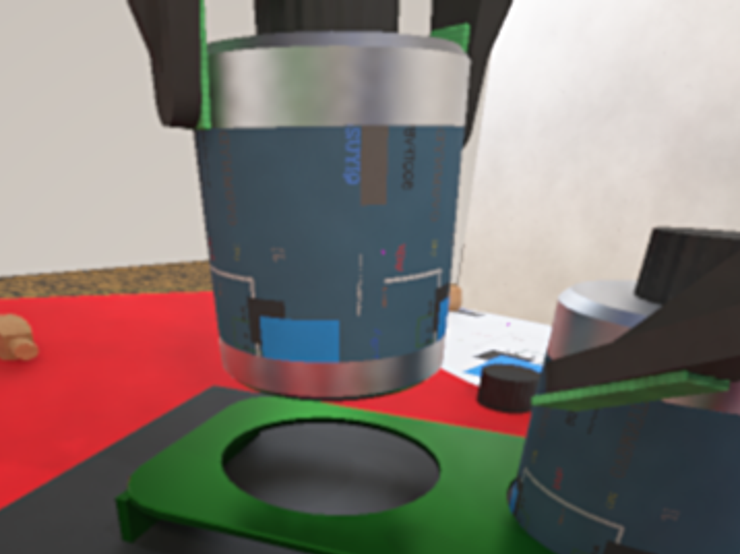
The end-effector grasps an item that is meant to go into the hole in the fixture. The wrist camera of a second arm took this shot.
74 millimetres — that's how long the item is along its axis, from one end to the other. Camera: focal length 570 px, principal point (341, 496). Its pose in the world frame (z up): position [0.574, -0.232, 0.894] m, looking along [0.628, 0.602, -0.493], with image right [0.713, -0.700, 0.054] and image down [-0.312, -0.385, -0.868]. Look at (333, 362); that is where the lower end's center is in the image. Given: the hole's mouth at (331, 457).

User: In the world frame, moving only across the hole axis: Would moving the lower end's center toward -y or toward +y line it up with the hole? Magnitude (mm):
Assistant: -y, 4.2 mm
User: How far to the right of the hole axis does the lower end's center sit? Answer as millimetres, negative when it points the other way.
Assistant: -0.8
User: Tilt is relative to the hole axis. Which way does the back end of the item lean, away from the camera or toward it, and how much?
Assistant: Toward the camera, 2 degrees.
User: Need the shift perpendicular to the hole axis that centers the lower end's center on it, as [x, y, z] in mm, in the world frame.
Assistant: [-3.1, -4.2, 0.0]
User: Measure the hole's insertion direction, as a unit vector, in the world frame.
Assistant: [0.00, 0.00, -1.00]
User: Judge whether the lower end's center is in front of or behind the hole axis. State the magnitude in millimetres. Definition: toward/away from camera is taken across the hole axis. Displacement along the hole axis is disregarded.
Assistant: behind, 5.2 mm
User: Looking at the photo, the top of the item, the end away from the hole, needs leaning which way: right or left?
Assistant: right
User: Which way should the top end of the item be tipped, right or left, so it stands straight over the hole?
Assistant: It should be tipped right.
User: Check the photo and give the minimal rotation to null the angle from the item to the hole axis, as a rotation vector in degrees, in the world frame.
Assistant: [1, 4, 0]
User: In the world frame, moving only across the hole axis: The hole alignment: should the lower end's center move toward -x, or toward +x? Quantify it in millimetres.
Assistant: -x, 3.1 mm
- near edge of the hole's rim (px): (329, 514)
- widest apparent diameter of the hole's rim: 220 px
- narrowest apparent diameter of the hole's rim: 97 px
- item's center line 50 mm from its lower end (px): (328, 125)
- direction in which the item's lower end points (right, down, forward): [0.01, 0.85, 0.53]
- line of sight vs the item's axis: 71°
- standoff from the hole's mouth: 24.0 mm
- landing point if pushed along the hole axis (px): (329, 449)
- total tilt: 4°
